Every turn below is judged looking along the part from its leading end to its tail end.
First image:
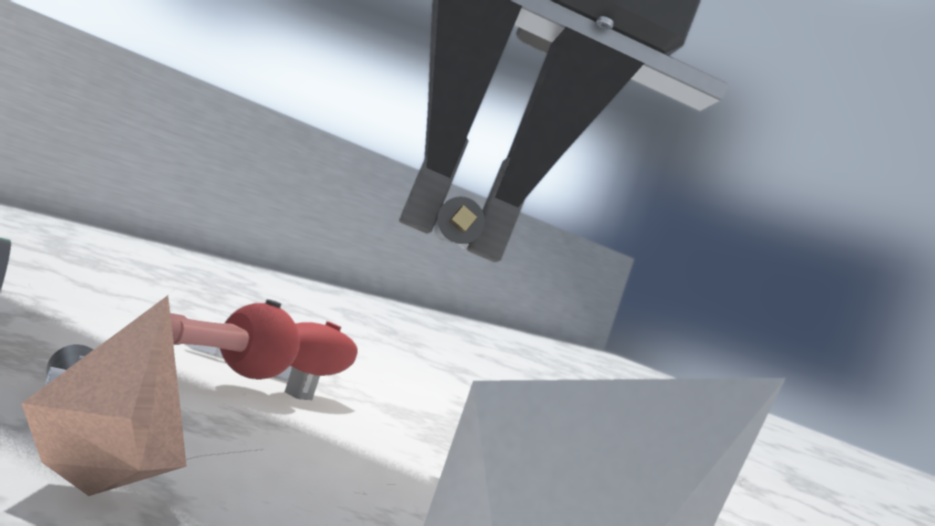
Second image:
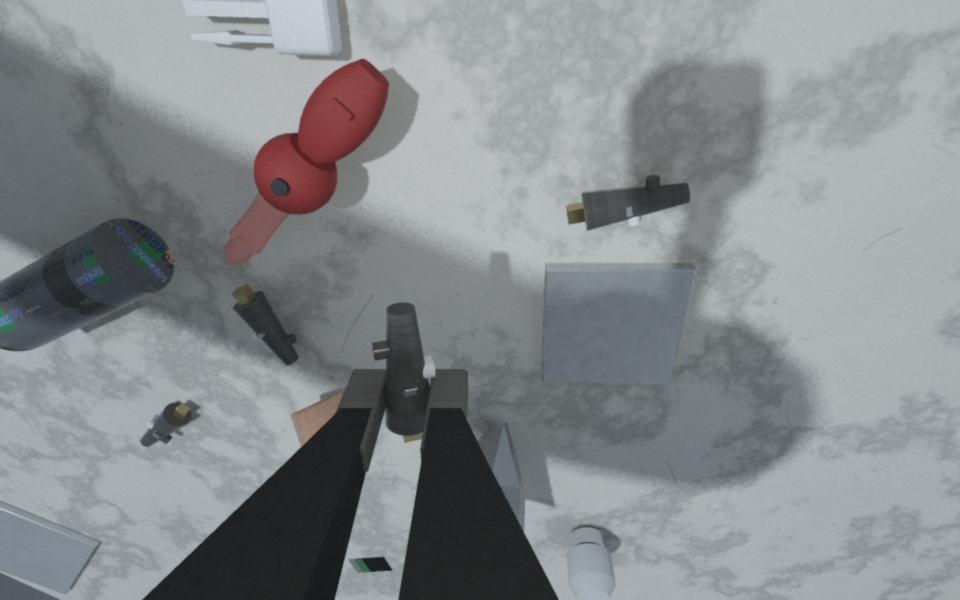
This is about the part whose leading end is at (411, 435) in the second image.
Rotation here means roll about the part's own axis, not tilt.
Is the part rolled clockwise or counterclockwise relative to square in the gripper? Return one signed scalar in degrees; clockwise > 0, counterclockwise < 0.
17
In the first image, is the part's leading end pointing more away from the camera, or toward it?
toward
